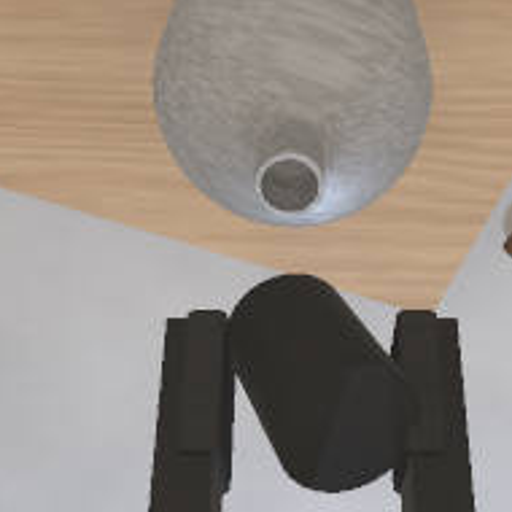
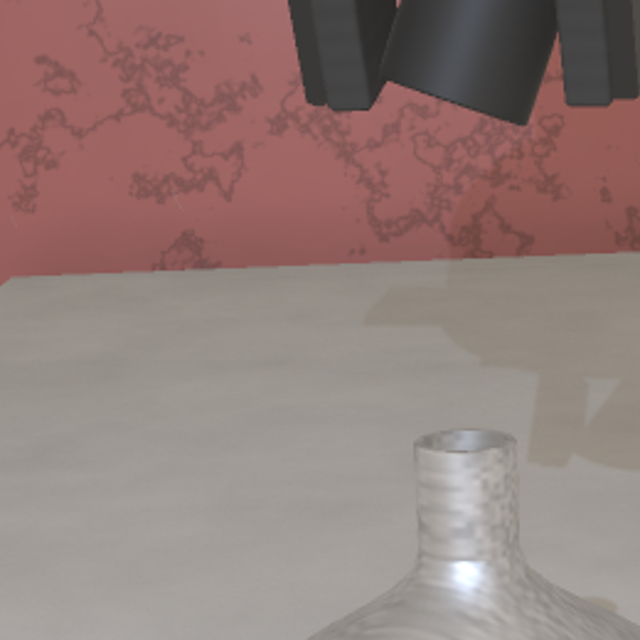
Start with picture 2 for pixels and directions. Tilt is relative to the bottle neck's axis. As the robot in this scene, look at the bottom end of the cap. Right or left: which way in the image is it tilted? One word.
left

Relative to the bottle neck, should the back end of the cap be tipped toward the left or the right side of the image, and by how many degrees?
Toward the left side, 21 degrees

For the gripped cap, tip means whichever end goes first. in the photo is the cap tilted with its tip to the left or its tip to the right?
left

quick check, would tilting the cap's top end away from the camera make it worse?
yes
